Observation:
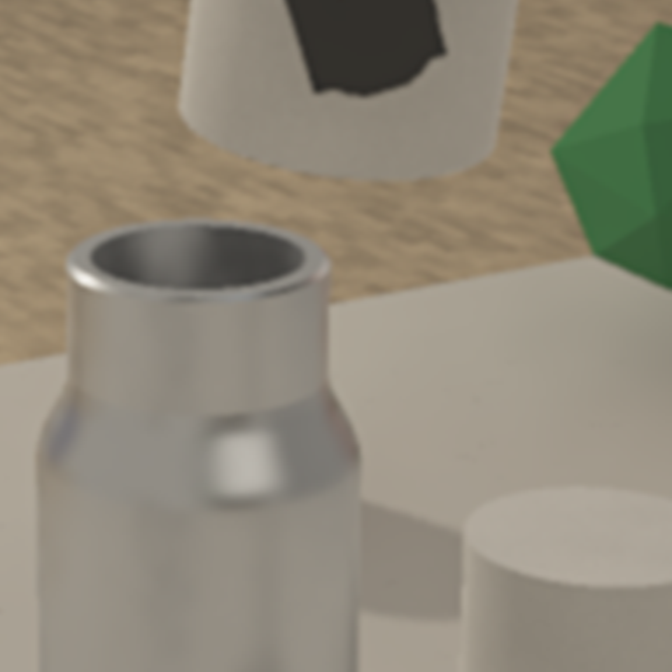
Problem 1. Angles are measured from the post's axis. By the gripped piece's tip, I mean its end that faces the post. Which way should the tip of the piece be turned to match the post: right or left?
Right

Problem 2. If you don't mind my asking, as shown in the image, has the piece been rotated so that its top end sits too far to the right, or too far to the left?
Its top end sits 6.5° too far to the right.

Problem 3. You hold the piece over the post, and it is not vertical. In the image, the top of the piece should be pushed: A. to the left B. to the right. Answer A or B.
A

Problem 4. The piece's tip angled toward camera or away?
away

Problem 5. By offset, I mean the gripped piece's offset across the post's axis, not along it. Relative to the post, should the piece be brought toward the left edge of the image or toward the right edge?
It should be brought toward the left edge.

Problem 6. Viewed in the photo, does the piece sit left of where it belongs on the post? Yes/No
No
